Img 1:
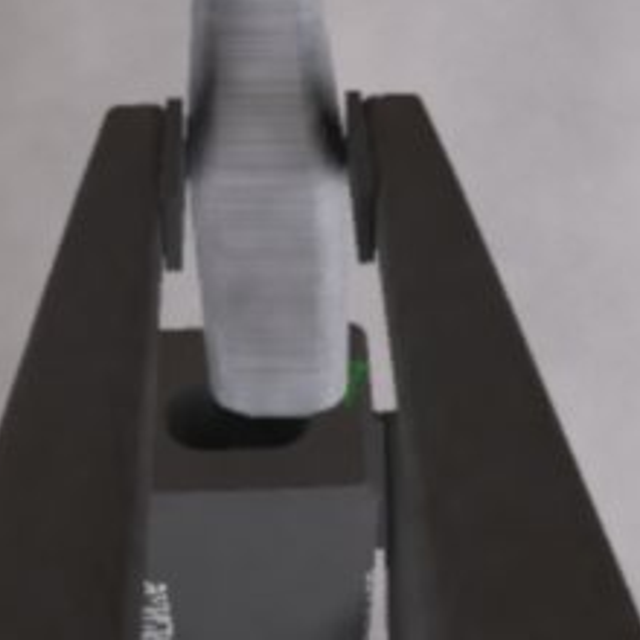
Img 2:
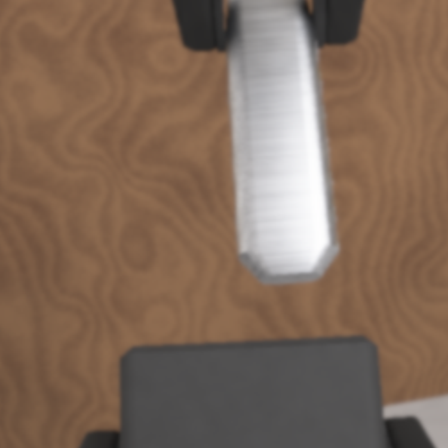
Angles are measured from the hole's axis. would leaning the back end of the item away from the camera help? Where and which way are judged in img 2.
yes

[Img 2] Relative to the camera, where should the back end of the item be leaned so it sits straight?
Away from the camera

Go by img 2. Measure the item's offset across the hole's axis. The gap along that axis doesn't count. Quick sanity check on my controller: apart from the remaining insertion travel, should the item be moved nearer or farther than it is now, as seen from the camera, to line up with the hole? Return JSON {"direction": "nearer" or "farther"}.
{"direction": "farther"}

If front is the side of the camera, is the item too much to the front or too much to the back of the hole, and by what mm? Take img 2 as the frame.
Too much to the front, 5.5 mm.

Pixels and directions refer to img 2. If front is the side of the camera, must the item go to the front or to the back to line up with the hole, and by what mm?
To the back, 5.5 mm.

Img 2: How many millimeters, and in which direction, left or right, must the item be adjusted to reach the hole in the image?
5.5 mm, left
